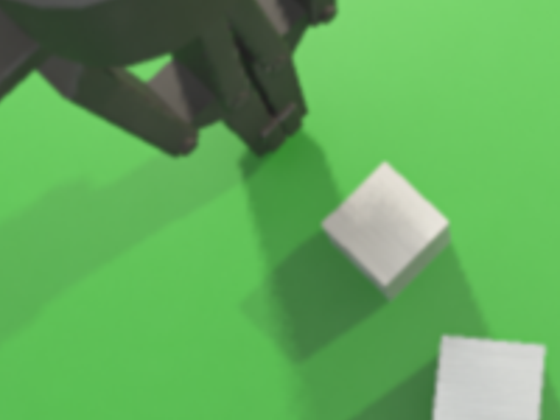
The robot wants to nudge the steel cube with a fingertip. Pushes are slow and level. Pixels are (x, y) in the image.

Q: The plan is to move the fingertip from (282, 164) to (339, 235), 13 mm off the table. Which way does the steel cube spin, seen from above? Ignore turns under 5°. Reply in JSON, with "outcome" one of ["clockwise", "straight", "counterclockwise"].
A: {"outcome": "counterclockwise"}
